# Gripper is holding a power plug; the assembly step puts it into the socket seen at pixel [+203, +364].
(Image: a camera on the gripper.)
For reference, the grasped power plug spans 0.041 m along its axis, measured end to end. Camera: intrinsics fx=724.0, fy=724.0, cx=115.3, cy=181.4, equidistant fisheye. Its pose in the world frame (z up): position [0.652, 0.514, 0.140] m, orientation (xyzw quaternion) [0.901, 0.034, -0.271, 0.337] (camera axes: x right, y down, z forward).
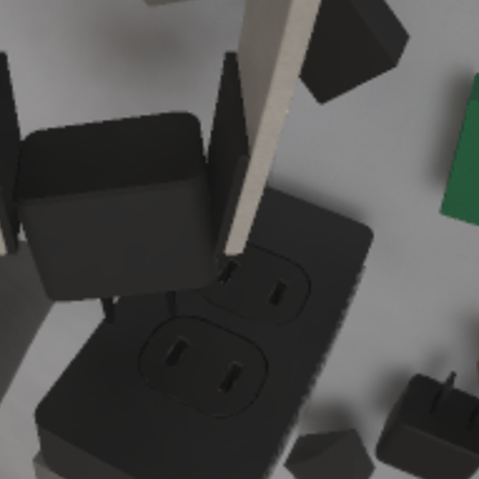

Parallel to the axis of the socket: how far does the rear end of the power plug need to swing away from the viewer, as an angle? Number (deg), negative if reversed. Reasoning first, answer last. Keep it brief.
Leading end at [141, 309]
30 mm back along its center line: [118, 200]
If it were straight, that would be at [146, 206]
The difference has a component of 4.7 px away from the viewer
At about 4.08 px/mm, that's 4.7 / 4.08 = 1.2 mm
Its rear end leans asin(1.2 / 30) = 2° that way, so its leading end points toward the viewer
So: -2
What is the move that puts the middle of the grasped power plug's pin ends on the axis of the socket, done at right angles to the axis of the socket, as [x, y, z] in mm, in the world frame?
[15.0, -2.1, 0.3]
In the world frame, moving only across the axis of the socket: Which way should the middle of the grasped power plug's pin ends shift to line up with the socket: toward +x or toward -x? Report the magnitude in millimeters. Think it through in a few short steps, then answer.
Move to the right ≈ 13.8 mm, along [0.91, -0.13, -0.39]
Move away from the viewer ≈ -6.2 mm, along [-0.38, 0.05, -0.92]
x: 13.8 × 0.91 + -6.2 × -0.38 = 14.9 mm
So: +x, 14.9 mm
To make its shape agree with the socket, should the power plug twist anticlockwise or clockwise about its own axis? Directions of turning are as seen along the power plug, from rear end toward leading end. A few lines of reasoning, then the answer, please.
Across its leading end, its midline runs from [107, 313] to [176, 305]
Matched to the socket, that would run from [112, 299] to [172, 320]
So it's rolled about 31° anticlockwise
So: clockwise
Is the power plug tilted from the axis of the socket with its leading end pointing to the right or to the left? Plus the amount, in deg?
right, 10 degrees
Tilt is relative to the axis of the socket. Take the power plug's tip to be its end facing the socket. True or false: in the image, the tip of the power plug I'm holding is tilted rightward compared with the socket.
True
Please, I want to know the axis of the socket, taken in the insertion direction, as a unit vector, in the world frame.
[-0.14, -0.99, 0.00]
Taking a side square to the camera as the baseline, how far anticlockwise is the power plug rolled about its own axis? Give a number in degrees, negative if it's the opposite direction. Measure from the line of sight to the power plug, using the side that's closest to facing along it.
-8
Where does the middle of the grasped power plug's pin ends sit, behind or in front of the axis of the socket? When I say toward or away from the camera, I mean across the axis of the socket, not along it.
behind
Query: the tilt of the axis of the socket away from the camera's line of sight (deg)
33 degrees
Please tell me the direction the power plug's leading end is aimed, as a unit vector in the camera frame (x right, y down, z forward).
[0.16, 0.76, 0.63]
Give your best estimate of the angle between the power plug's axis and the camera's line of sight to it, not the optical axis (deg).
41 degrees
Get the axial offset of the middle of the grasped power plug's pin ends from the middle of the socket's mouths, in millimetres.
8.4 mm
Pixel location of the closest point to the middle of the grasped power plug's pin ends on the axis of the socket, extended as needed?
[207, 341]
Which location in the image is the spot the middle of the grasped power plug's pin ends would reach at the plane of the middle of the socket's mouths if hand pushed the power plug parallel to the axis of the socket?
[140, 333]
